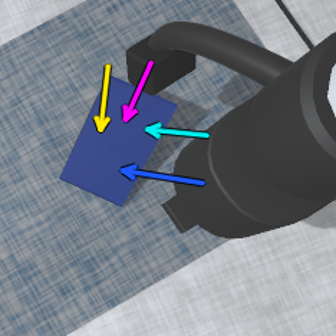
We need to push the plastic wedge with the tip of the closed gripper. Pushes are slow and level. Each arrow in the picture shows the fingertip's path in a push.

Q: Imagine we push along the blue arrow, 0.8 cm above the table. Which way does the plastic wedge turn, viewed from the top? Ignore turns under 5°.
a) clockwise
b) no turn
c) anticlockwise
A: a
